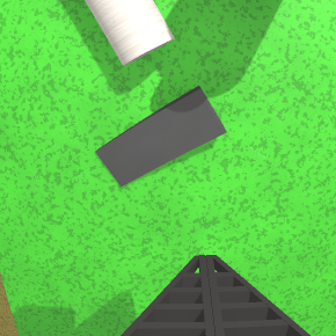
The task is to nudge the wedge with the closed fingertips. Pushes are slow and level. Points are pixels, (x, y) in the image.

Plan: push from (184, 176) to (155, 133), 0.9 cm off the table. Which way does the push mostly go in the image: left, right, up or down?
up

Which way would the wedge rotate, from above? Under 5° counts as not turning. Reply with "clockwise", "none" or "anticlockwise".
clockwise
